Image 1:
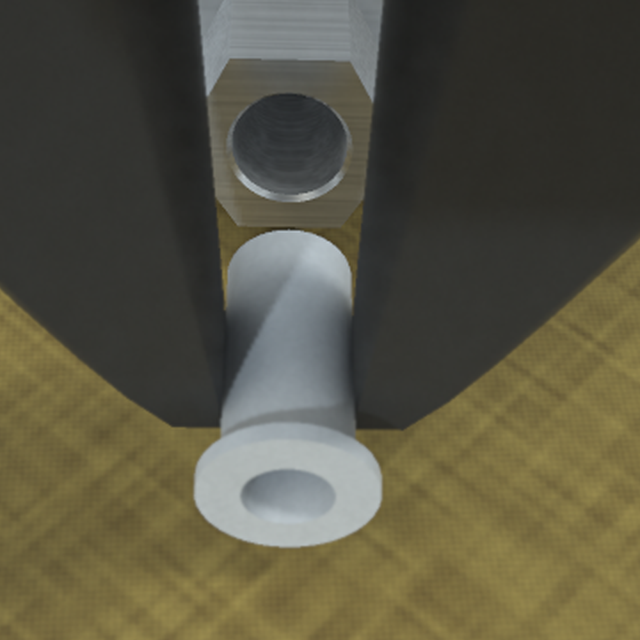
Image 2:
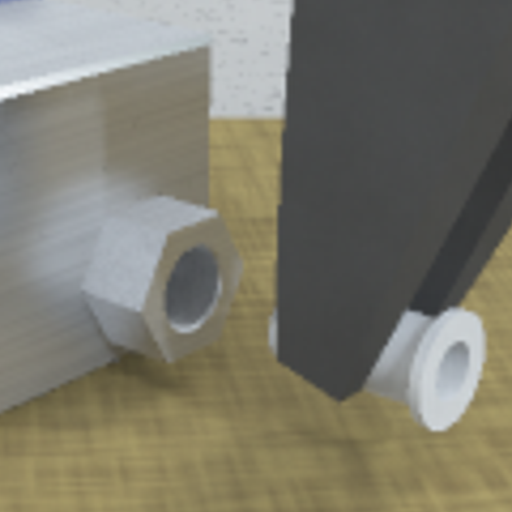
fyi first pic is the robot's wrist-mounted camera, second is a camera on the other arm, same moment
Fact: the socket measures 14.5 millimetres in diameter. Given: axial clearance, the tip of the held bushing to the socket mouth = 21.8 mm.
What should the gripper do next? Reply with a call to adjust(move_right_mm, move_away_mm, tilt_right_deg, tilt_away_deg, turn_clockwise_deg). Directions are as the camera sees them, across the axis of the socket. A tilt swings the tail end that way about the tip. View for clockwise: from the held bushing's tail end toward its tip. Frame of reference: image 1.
adjust(0.0, 0.0, 0, 0, 0)
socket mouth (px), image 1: (289, 150)
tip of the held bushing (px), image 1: (289, 279)
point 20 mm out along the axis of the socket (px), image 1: (288, 267)
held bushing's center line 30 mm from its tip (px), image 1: (288, 493)
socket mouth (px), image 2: (194, 288)
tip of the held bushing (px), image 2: (295, 321)
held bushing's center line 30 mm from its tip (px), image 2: (450, 370)
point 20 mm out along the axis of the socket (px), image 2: (286, 318)
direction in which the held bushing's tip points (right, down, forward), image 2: [-0.85, -0.17, 0.50]
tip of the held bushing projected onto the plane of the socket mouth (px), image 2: (194, 288)
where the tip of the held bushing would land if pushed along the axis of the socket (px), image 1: (289, 150)
